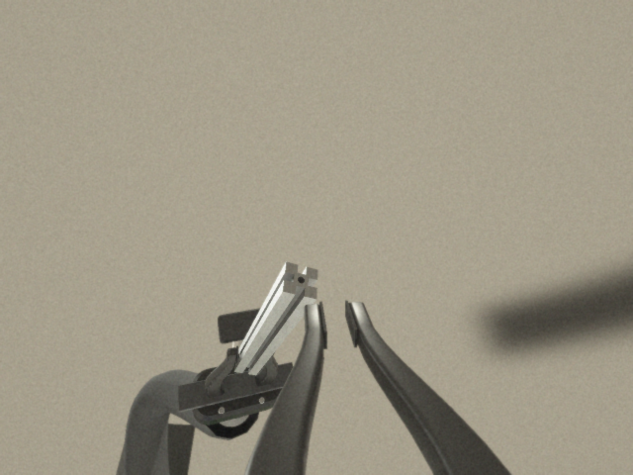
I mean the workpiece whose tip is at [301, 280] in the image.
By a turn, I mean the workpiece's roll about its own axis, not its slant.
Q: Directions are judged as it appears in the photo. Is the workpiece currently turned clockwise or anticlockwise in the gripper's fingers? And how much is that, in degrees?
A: Clockwise, 19°
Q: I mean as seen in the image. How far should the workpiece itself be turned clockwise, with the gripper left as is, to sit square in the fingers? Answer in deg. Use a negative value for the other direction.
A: -19
